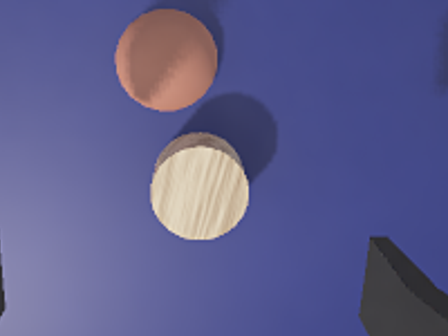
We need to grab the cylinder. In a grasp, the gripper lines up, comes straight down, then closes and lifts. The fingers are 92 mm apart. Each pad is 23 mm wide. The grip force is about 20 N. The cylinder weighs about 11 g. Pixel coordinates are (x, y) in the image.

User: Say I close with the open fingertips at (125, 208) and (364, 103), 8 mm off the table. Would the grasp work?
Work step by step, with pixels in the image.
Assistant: Way in: clear.
The fingers overlap it by 14 mm from their tips.
Width at the pads: 31 mm
Once gripped, the pads press on it head-on.
Weight: about 11 g
Center of mass: (199, 184), 2 mm horizontally from the middle of where it's gripped
The pads can hold that.
Answer: Yes.
